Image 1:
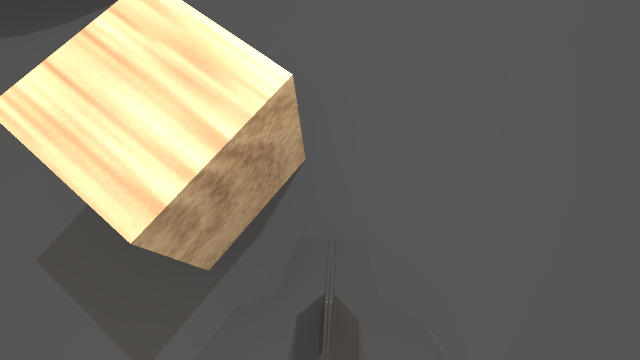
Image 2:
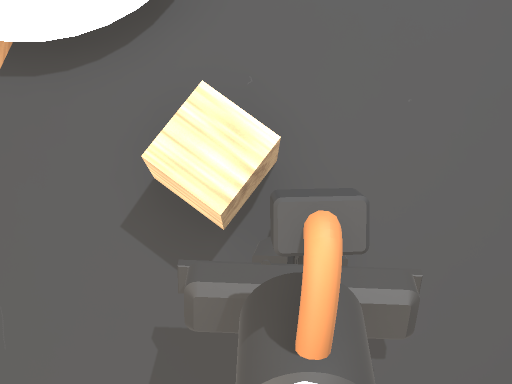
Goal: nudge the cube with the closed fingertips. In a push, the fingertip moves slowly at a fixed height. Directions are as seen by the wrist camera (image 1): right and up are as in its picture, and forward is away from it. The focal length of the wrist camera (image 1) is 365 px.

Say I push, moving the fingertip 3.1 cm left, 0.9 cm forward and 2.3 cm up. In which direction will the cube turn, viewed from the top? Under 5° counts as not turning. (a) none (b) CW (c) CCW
a
